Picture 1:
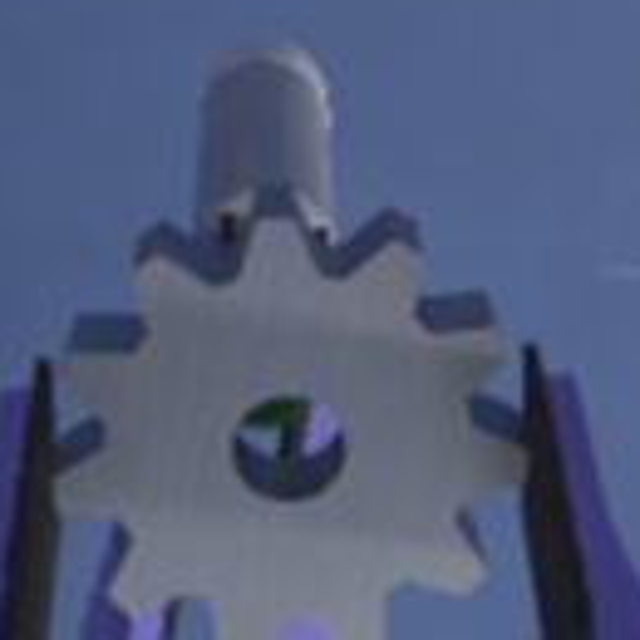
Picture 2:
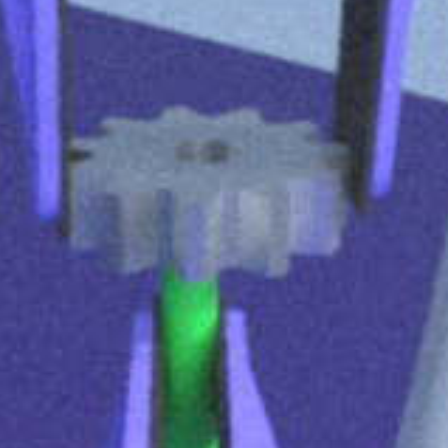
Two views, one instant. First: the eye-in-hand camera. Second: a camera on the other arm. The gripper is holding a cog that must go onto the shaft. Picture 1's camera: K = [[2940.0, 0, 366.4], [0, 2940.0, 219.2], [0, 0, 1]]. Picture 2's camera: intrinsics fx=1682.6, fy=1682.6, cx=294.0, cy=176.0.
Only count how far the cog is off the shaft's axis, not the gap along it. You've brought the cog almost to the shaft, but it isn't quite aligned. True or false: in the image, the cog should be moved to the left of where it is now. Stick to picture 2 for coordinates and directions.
True
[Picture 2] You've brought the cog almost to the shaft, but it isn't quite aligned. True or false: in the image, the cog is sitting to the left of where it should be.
False
